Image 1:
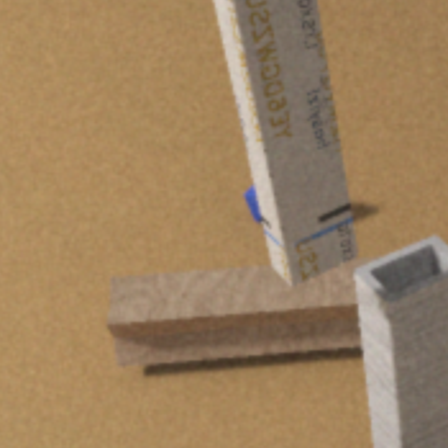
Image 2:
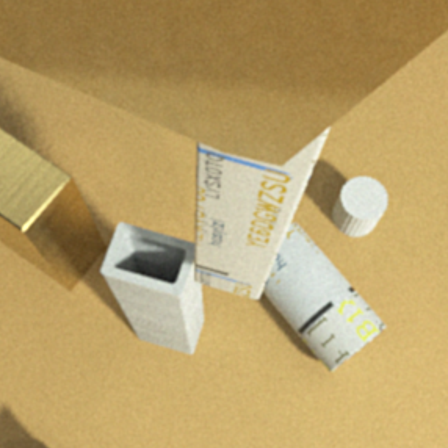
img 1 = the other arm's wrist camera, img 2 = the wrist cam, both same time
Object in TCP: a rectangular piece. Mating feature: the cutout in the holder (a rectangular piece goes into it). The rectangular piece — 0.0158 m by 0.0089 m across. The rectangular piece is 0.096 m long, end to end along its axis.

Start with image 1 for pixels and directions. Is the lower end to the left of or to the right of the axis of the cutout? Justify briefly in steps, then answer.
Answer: Lower end at (316, 262), cutout at (412, 268)
Gap along the axis ≈ 10.5 mm
Pushed straight in, it lands at (321, 302)
Its miss has a component of 94.0 px left
Scale that way ≈ 4.71 px/mm
Offset = 94.0 / 4.71 = 20.0 mm
Answer: left
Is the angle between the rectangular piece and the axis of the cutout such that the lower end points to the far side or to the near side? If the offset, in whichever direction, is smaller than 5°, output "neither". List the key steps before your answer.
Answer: If it were straight, the rectangular piece would be seen about 53° from end-on
It's seen about 53° from end-on
Its tail end leans 53 - 53 = 0°
Answer: neither
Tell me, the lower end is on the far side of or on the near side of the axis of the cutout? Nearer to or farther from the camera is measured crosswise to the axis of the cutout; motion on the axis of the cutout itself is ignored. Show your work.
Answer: Image 1: lower end at (316, 262), cutout at (412, 268)
Image 2: lower end at (230, 274), cutout at (150, 258)
Let g be the gap along the axis, d the offset away from image 1's camera, and s the offset to the right in image 1
s ≈ -20.0 mm
In image 1 it looks 2.6 mm out along the axis: 0.8 g + 0.6 d + 0.03 s = 2.6
In image 2 it looks 17.1 mm across the axis (right is positive): -0.88 d - 0.48 s = 17.1
Solving: g = 10.4 mm, d = -8.5 mm
Answer: near side
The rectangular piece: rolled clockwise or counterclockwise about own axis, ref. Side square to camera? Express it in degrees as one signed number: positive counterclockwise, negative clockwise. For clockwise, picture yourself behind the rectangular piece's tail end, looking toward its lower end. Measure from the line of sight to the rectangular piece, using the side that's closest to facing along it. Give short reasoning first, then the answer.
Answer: Across its lower end, its midline runs from (284, 277) to (346, 248)
Square to the camera, that would run from (280, 269) to (351, 256)
So it's rolled about 24° counterclockwise
Answer: +24
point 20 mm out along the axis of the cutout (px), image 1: (406, 191)
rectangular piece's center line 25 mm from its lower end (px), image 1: (296, 160)
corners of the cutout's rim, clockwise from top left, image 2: (125, 232), (187, 249), (175, 285), (111, 267)
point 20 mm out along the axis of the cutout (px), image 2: (140, 227)
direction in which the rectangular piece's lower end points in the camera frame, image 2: [-0.08, 0.27, 0.96]
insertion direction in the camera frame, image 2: [-0.04, 0.29, 0.96]
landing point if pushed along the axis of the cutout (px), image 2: (229, 287)
